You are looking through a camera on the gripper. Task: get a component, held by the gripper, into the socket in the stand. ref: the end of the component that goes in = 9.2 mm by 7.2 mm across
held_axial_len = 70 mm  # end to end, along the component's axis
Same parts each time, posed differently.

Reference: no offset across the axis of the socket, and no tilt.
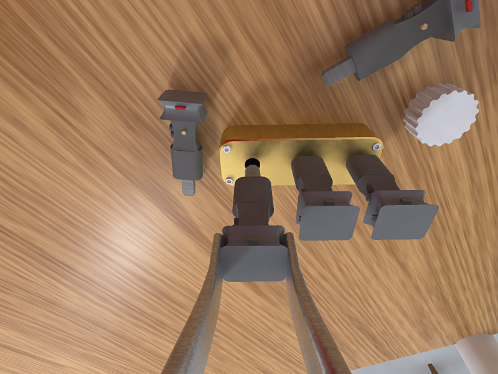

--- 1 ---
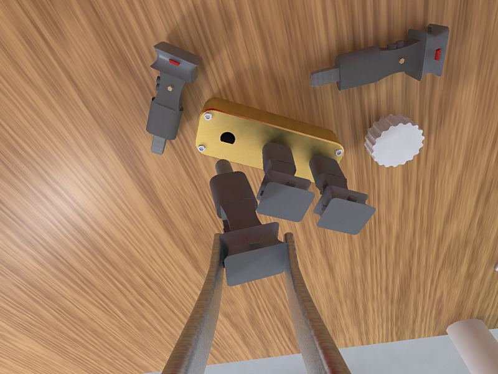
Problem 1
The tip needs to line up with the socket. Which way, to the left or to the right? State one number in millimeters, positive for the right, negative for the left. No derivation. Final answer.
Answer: 0.7
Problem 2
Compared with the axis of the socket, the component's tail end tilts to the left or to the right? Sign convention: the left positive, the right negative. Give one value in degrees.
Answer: -17
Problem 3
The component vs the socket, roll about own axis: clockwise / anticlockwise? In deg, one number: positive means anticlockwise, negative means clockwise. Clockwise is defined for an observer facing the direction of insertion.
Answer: 17
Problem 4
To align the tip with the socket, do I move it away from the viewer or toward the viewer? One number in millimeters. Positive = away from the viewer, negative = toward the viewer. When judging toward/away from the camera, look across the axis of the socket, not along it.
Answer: -4.4
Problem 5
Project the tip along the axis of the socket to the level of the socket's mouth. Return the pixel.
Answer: (225, 144)
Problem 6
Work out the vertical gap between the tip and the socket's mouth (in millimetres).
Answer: 25.0 mm

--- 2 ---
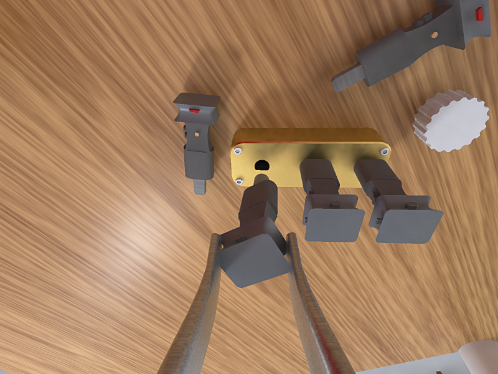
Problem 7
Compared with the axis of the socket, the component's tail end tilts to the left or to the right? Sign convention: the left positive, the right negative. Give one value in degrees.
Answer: 3
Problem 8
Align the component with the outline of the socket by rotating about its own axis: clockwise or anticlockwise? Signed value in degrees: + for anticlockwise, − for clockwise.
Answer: -30
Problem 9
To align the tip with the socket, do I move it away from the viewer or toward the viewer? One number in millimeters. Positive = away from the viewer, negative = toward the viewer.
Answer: -2.6
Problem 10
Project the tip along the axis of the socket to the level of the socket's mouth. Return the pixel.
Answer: (262, 169)
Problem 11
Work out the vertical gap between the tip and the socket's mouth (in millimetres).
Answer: 10.6 mm

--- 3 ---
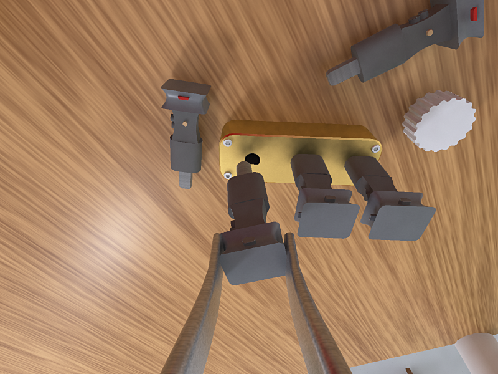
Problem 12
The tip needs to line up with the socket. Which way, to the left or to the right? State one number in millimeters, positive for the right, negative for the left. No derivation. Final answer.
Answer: 5.2
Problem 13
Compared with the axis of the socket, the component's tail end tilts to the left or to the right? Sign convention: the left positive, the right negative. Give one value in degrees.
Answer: -5
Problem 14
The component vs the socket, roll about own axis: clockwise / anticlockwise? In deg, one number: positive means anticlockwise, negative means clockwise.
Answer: 15
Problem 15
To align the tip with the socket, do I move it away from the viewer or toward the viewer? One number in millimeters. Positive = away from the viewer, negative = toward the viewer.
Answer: 0.0
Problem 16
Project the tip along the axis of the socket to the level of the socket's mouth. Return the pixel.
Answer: (243, 160)
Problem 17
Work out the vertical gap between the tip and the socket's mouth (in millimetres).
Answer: 7.4 mm

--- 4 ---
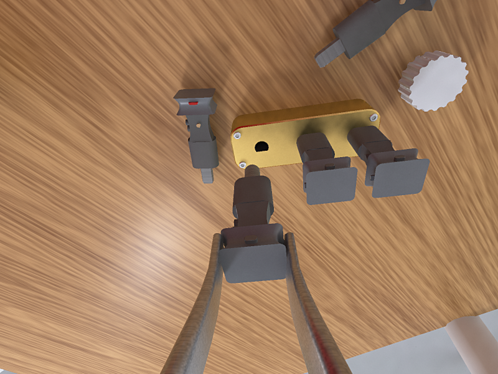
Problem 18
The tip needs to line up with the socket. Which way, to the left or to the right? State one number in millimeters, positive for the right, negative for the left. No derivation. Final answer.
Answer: 6.7
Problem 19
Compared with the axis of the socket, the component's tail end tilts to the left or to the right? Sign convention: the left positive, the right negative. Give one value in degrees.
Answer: 0
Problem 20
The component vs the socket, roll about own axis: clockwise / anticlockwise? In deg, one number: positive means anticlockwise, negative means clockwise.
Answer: -1
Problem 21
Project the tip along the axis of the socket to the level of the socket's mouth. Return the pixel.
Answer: (251, 147)
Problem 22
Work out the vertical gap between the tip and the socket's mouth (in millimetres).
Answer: 28.9 mm

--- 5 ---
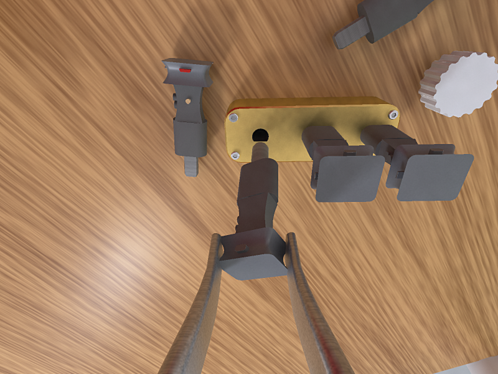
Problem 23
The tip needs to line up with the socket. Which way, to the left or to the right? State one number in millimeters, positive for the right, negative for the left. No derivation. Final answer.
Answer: 0.4
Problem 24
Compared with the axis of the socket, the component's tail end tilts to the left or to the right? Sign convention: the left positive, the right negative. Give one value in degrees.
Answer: 6
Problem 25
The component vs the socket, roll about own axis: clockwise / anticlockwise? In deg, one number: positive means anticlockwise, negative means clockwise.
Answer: 26
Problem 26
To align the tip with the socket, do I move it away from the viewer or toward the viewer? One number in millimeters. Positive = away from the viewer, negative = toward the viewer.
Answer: -3.0
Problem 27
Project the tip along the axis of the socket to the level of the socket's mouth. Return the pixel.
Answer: (260, 141)
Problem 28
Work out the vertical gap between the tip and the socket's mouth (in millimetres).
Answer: 8.3 mm
